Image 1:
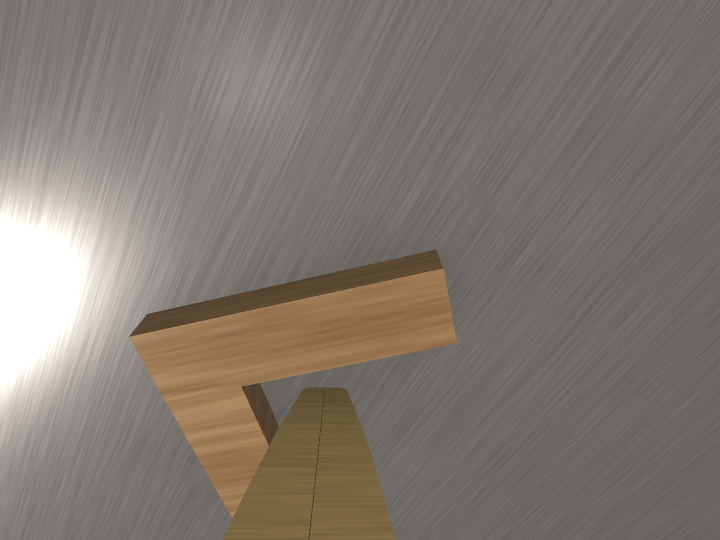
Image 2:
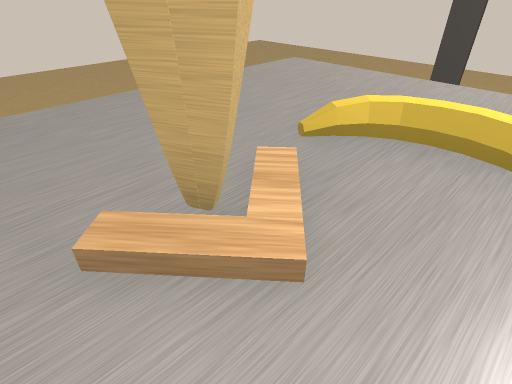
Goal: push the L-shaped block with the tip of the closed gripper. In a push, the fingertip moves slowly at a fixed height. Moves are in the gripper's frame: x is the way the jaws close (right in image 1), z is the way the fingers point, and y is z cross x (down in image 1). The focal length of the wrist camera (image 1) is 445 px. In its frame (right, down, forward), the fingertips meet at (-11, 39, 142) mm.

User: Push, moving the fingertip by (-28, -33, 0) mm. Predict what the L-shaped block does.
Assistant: It slides, and turns counterclockwise by about 20° (seen from above).

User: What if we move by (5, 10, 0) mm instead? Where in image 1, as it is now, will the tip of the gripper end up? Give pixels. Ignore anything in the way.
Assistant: (340, 417)

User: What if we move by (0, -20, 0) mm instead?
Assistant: (323, 340)

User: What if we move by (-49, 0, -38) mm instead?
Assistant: (111, 500)

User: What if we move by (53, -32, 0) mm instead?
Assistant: (507, 308)
